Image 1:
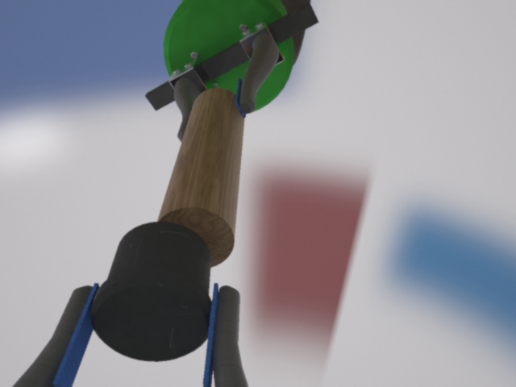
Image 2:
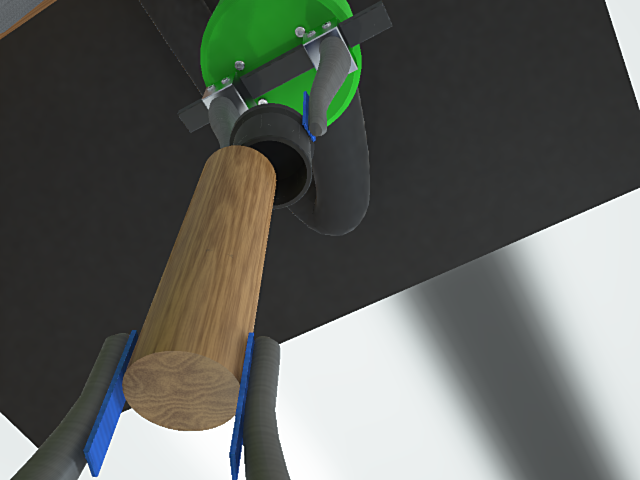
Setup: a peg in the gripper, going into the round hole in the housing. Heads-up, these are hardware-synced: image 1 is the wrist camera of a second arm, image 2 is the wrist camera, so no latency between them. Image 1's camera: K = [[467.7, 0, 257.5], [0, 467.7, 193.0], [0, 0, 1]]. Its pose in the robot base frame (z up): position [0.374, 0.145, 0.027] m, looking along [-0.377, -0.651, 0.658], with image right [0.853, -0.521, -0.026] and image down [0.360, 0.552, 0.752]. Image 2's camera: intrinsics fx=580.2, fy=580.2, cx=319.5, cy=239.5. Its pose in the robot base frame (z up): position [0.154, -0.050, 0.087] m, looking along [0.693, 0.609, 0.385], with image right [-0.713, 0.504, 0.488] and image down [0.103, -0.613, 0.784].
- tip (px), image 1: (194, 239)
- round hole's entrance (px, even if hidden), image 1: (164, 258)
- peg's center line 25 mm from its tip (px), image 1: (203, 194)
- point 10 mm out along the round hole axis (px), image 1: (168, 238)
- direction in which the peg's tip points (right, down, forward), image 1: [-0.01, 0.56, -0.83]
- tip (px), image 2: (239, 178)
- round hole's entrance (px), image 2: (270, 174)
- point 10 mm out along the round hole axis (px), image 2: (269, 188)
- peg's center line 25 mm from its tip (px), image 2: (229, 218)
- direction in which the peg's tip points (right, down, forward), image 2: [0.01, -0.57, 0.82]
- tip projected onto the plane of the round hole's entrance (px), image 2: (240, 175)
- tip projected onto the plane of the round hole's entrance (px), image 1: (193, 245)
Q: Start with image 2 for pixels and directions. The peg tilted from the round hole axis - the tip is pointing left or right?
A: right
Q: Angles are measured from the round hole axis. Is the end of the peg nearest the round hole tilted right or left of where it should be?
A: right
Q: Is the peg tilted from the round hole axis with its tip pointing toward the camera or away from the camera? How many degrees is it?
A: 1° toward
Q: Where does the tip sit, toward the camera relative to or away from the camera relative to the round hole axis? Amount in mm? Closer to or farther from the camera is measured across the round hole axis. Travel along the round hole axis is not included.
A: 1.7 mm away
